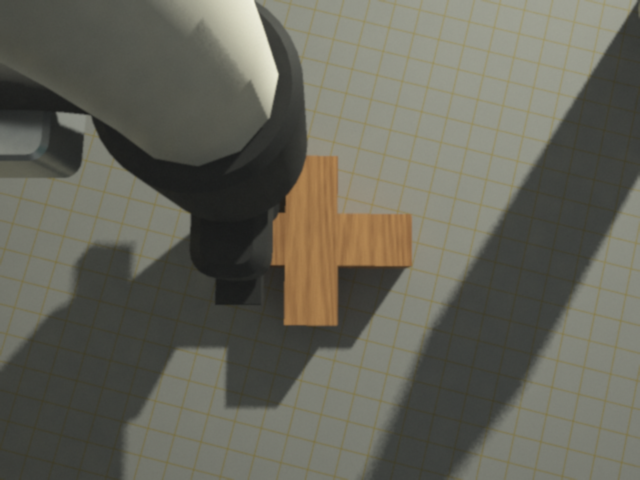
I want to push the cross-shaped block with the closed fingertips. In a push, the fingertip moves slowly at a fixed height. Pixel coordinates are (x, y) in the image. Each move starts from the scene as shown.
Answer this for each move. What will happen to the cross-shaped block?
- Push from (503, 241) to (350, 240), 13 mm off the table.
It slides along with almost no turn.
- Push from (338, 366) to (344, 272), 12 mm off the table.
It slides, and turns counterclockwise by about 15° (seen from above).
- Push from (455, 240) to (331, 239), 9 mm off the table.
It slides along with almost no turn.
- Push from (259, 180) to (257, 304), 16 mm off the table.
It slides, and turns counterclockwise by about 50° (seen from above).
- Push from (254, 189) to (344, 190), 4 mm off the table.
It slides, and turns clockwise by about 35° (seen from above).
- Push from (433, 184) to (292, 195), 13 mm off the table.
It slides, and turns counterclockwise by about 30° (seen from above).
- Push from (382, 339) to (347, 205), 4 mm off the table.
It slides, and turns counterclockwise by about 40° (seen from above).
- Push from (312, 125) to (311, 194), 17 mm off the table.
It slides along with almost no turn.
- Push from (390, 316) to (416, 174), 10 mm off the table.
It slides, and turns counterclockwise by about 40° (seen from above).
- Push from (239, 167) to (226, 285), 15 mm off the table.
It slides, and turns counterclockwise by about 40° (seen from above).
